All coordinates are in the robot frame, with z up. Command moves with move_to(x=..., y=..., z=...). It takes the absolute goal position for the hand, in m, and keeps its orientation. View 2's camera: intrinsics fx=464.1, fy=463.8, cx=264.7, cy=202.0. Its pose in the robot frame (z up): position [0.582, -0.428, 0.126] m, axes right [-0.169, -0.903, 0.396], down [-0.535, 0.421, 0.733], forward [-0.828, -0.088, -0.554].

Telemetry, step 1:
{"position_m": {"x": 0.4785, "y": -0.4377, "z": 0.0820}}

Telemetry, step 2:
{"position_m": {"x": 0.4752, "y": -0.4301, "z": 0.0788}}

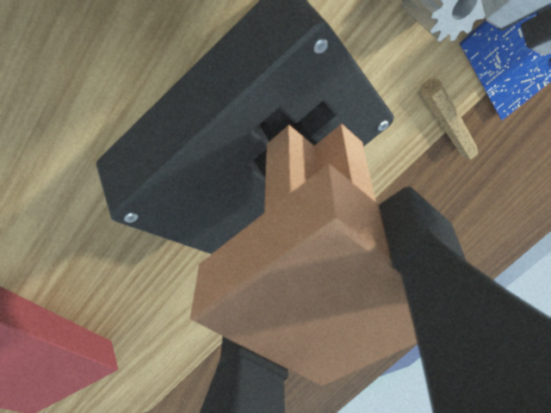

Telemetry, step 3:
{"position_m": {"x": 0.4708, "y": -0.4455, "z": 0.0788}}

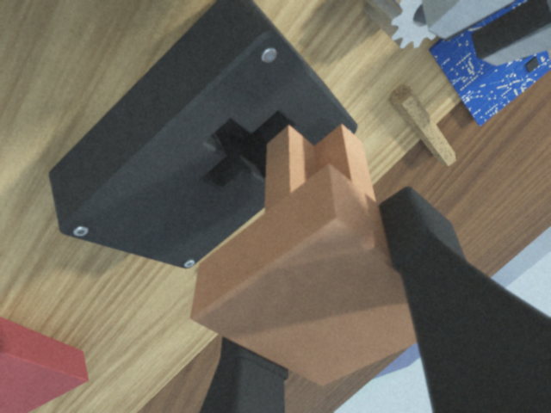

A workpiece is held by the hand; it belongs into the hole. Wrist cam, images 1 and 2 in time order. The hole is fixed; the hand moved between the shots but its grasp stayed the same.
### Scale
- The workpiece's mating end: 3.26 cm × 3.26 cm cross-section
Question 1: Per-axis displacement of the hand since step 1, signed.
{"x": -0.0077, "y": -0.0078, "z": -0.0032}

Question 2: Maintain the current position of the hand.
move_to(x=0.4708, y=-0.4455, z=0.0788)
